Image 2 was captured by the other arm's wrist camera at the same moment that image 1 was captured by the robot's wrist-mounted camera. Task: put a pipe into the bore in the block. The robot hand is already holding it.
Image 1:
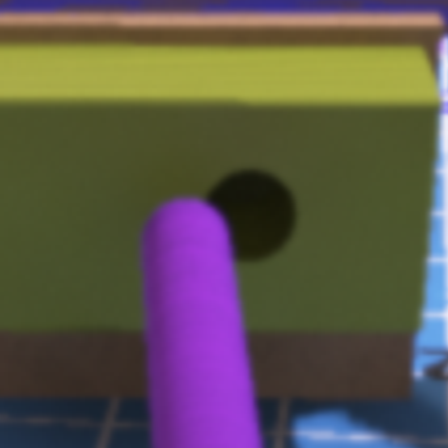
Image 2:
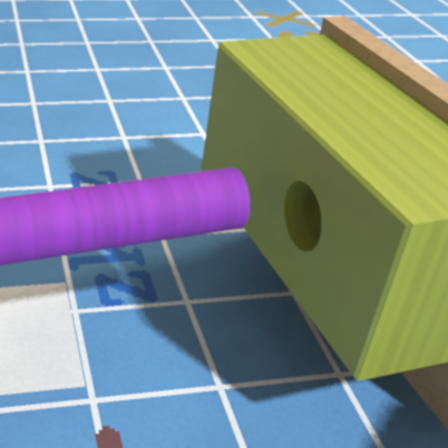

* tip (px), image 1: (184,242)
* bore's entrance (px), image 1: (249,216)
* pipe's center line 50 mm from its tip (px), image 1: (203,423)
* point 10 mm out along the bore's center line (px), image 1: (253,245)
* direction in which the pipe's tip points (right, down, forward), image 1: [0.00, -0.55, 0.83]
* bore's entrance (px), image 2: (302,216)
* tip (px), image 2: (235,198)
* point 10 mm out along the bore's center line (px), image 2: (243,224)
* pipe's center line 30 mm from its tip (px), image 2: (53,223)
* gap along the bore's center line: 7.8 mm
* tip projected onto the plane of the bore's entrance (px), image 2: (278,192)
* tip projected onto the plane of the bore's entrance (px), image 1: (182,220)

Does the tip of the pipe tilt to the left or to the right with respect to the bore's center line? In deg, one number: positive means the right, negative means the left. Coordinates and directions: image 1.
-1

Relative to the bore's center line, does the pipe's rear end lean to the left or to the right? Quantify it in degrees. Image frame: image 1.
right, 1°

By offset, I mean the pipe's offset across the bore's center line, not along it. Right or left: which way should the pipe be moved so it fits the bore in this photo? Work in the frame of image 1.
right

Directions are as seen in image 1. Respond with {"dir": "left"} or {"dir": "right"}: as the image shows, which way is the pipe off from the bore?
{"dir": "left"}

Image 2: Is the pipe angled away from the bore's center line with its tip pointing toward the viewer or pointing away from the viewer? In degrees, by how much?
0°

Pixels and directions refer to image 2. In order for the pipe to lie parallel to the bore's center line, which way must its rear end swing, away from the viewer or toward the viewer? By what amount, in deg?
0°

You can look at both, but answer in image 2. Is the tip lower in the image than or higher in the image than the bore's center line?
higher

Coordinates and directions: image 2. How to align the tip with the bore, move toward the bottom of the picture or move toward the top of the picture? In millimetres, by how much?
down, 4.3 mm
